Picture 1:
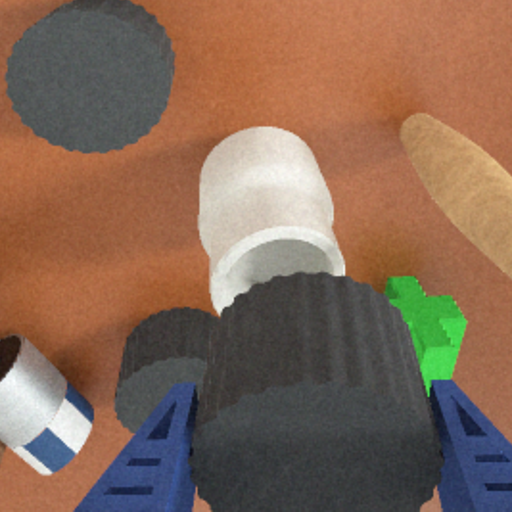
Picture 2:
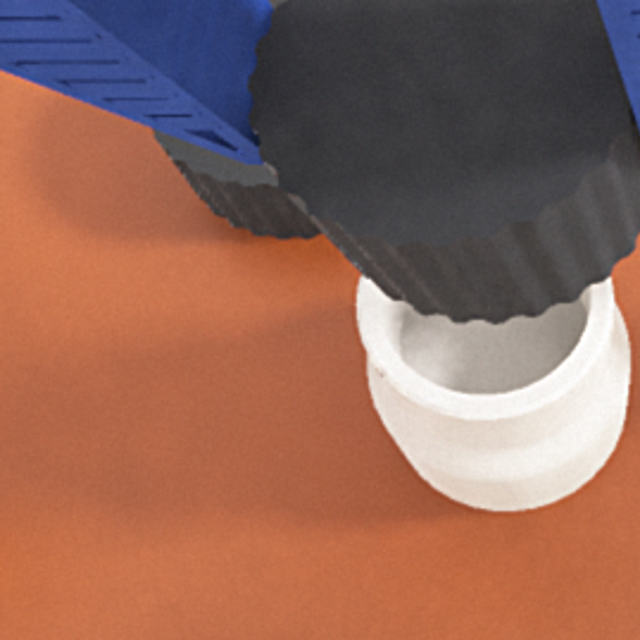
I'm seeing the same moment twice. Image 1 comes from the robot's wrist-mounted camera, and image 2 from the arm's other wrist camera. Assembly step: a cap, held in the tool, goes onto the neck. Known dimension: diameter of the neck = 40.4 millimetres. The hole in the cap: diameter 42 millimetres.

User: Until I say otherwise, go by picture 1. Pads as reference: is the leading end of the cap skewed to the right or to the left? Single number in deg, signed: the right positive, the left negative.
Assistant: 0

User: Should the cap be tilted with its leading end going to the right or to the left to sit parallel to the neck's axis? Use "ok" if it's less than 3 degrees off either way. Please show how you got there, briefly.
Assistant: Leading end at (310, 350)
20 mm back along its center line: (315, 452)
If it were straight, that would be at (333, 449)
The difference has a component of 18.6 px to the left
At about 5.34 px/mm, that's 18.6 / 5.34 = 3.5 mm
Its rear end leans asin(3.5 / 20) = 10° that way, so its leading end points to the right
Answer: left

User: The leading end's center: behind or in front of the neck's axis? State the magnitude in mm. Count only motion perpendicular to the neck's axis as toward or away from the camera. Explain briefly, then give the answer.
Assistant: Picture 1: leading end at (310, 350), neck at (279, 285)
Picture 2: leading end at (498, 168), neck at (487, 297)
Let g be the gap along the axis, d the offset away from picture 1's camera, and s the offset to the right in picture 1
s ≈ 4.3 mm
In picture 1 it looks 14.6 mm out along the axis: 0.73 g + 0.68 d - 0.01 s = 14.6
In picture 2 it looks 17.0 mm out along the axis: 0.41 g - 0.9 d - 0.16 s = 17.0
Solving: g = 26.9 mm, d = -7.4 mm
Answer: in front, 7.4 mm

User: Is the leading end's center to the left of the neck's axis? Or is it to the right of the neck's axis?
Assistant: right

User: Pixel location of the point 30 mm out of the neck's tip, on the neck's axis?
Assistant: (299, 389)

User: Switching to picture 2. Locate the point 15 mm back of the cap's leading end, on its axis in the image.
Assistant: (466, 106)

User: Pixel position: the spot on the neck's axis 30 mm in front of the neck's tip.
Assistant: (465, 207)

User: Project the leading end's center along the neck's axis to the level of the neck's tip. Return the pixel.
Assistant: (512, 254)

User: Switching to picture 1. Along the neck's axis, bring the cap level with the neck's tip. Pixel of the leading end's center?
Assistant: (290, 261)

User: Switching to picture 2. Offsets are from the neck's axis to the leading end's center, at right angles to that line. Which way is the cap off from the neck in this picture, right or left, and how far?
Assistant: Right, 5.3 mm

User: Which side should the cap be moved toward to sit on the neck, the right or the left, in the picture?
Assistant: left
